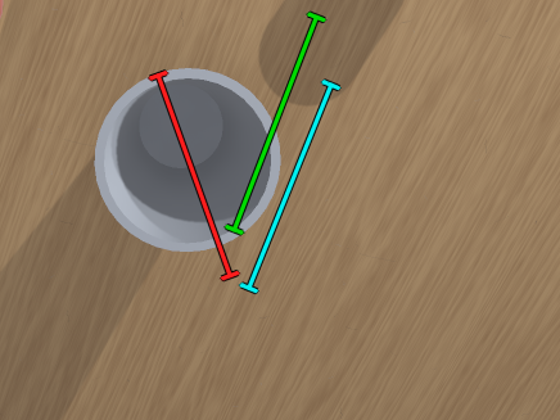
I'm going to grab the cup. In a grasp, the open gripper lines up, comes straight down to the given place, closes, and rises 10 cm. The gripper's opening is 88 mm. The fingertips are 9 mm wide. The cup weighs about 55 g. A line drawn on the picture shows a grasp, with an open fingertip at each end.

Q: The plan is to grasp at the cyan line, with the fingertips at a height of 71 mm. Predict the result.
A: The fingers miss it, and close on air.
